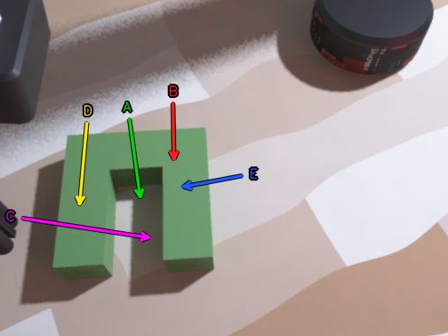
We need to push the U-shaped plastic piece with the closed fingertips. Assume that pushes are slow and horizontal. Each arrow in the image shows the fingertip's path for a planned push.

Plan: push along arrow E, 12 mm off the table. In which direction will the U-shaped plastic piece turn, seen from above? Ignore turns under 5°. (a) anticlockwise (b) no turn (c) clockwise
b
